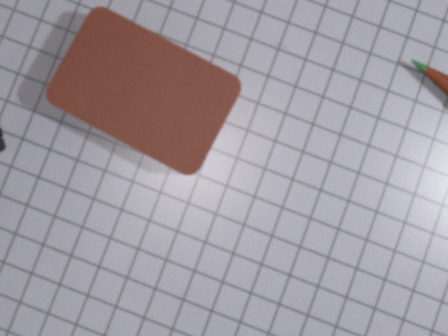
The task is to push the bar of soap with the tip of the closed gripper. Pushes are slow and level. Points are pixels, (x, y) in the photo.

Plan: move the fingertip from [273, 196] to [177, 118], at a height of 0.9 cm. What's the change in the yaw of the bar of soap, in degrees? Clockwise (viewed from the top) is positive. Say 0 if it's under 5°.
0

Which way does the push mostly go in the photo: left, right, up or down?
left
